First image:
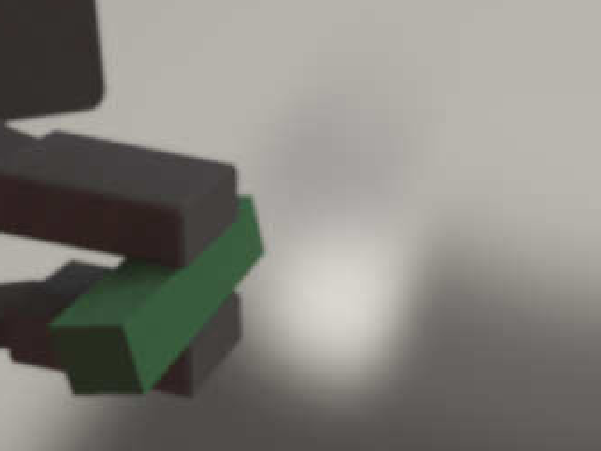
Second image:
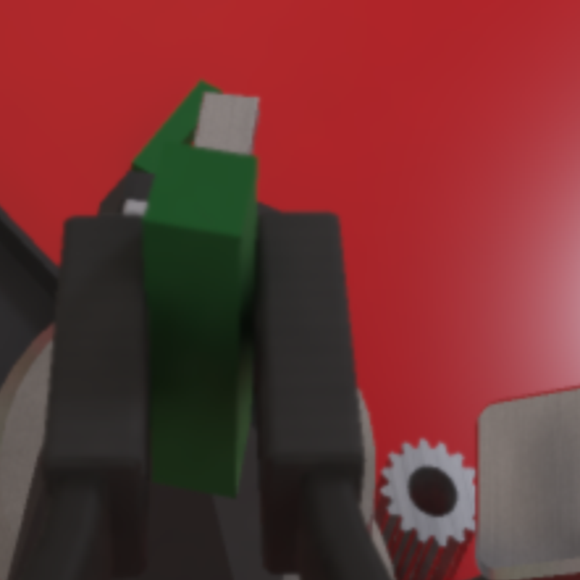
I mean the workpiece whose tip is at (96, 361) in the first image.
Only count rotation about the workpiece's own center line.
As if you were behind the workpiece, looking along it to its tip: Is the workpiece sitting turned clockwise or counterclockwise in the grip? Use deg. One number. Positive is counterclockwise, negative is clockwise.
-12
